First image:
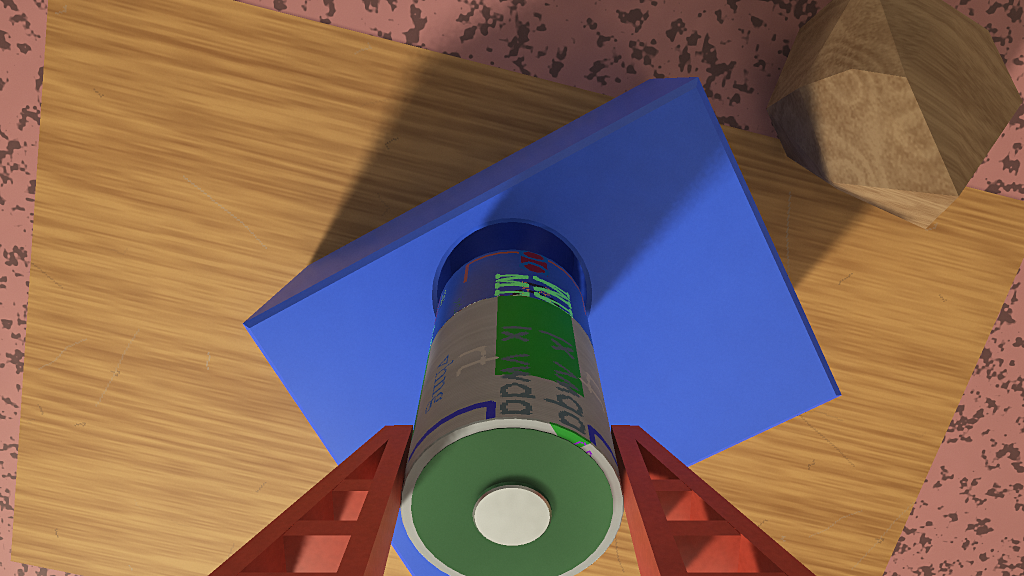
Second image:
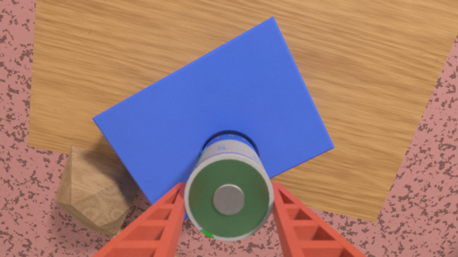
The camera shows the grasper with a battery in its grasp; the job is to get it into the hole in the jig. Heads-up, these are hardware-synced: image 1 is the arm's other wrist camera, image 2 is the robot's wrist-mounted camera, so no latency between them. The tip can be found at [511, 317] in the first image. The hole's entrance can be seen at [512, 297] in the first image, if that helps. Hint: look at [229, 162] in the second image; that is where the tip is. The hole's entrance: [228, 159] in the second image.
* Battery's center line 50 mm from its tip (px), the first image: [512, 462]
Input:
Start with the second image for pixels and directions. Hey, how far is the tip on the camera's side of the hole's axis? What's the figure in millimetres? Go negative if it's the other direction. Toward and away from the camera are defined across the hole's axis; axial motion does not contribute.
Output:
1.9
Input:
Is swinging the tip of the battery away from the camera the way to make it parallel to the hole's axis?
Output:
No
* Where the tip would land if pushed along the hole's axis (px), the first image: [511, 305]
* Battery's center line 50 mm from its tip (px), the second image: [228, 189]
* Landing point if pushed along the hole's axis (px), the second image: [229, 156]
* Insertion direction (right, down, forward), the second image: [0.00, -0.27, 0.96]
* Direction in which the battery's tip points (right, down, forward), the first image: [0.00, -0.43, 0.90]
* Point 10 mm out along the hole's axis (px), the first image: [512, 310]
